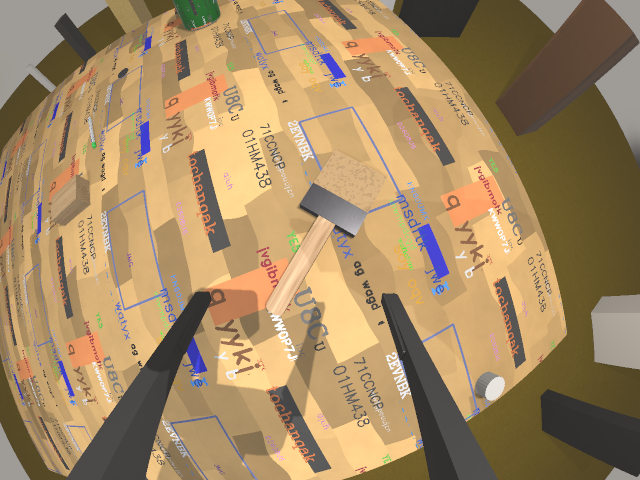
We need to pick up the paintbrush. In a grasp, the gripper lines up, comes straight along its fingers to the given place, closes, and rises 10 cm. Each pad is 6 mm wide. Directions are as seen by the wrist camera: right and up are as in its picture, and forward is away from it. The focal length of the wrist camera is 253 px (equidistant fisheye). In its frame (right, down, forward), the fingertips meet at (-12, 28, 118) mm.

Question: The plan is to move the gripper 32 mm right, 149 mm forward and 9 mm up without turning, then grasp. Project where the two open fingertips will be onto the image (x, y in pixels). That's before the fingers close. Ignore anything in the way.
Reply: (298, 258) and (377, 257)

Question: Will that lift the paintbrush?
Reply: No

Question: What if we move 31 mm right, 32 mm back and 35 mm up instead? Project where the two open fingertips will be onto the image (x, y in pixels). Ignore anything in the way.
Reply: (249, 218) and (473, 221)

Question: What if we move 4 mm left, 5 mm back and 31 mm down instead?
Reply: (206, 353) and (373, 358)

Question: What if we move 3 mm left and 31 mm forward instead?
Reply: (226, 284) and (363, 285)

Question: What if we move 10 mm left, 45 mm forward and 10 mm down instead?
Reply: (225, 295) and (350, 297)
